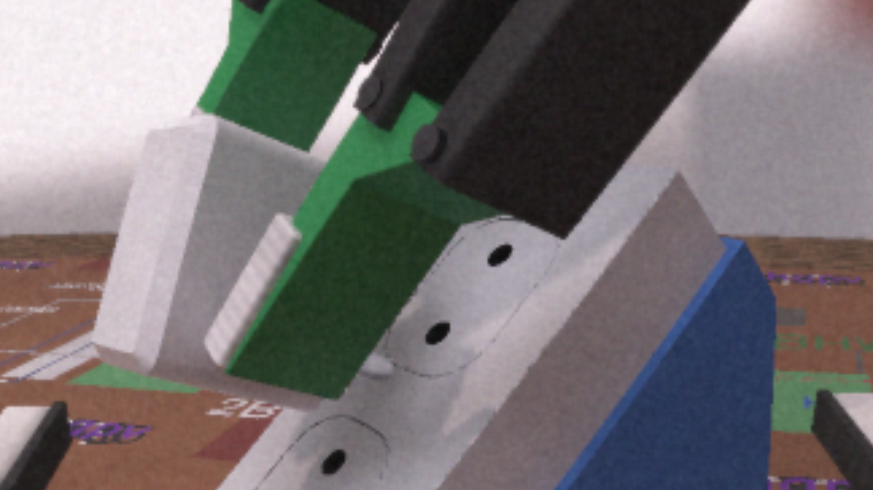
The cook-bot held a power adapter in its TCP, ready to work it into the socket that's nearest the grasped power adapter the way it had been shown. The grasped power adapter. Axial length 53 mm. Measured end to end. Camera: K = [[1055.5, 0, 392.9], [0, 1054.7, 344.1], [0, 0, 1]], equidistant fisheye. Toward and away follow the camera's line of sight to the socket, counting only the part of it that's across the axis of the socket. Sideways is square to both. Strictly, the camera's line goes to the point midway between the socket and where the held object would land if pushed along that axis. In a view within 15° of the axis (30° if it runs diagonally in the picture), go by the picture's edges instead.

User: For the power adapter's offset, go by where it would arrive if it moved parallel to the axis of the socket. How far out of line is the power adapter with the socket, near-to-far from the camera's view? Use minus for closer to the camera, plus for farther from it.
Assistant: -2 mm
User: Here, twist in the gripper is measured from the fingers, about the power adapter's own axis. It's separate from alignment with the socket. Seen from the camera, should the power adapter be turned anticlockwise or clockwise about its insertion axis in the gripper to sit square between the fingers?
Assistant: Clockwise
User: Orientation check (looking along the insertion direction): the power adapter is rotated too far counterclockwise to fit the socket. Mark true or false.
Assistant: True
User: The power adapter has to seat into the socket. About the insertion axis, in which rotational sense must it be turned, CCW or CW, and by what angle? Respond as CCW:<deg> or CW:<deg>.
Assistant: CW:8
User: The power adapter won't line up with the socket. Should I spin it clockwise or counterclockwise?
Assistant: Spin it 8° clockwise.
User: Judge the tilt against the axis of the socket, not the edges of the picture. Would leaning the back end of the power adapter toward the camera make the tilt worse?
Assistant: Yes
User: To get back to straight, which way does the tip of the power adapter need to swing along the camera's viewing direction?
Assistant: Toward the camera
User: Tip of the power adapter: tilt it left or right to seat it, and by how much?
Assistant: Left by 21°
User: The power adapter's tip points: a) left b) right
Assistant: b
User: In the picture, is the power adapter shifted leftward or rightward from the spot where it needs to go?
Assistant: It's shifted leftward.
